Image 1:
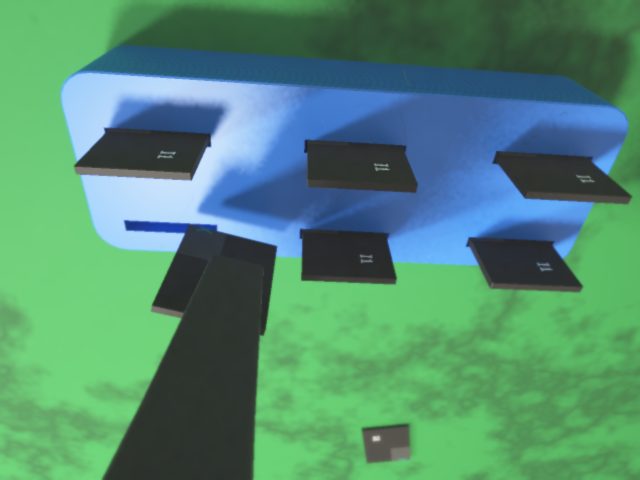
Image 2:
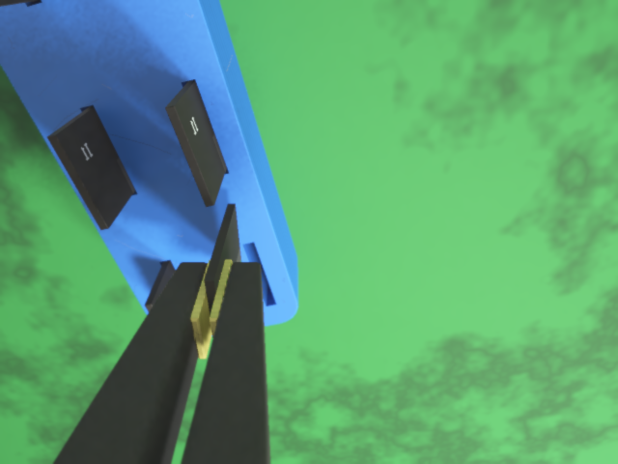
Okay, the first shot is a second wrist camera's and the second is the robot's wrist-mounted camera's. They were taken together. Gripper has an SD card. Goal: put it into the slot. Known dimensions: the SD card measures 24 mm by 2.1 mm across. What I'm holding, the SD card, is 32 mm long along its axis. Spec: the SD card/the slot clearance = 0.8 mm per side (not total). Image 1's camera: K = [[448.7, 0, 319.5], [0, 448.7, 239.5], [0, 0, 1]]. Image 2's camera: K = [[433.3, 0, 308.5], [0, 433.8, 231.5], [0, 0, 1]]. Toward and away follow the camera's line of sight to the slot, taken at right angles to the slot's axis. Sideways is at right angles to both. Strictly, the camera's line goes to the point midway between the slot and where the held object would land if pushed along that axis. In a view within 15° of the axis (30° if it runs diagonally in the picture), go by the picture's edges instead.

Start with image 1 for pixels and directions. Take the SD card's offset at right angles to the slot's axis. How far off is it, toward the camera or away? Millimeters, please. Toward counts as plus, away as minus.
+7.4 mm

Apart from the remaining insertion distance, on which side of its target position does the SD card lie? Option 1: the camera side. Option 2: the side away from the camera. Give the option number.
1

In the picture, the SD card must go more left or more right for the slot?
More left

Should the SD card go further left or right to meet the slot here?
left

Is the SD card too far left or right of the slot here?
right

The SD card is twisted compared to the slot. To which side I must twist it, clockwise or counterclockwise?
Counterclockwise

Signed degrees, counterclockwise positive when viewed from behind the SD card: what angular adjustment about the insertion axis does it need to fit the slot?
+13

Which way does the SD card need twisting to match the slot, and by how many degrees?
Counterclockwise, 13°

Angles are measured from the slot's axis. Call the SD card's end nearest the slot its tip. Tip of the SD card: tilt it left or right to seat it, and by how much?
Left by 2°
